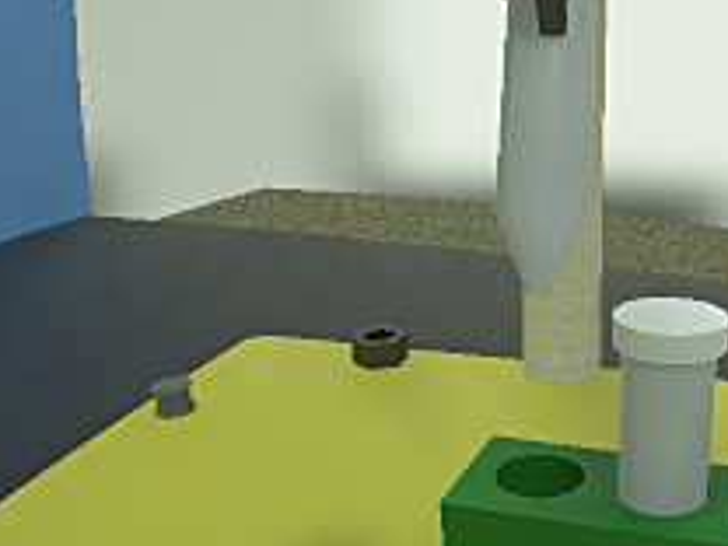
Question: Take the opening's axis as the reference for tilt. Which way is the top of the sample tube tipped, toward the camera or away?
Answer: away
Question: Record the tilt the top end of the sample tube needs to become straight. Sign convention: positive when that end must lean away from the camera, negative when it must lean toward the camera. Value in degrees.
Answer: -19°
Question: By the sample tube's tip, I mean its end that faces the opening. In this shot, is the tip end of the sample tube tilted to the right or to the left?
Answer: It's tilted to the left.
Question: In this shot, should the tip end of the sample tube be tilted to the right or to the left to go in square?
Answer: It should be tilted to the right.
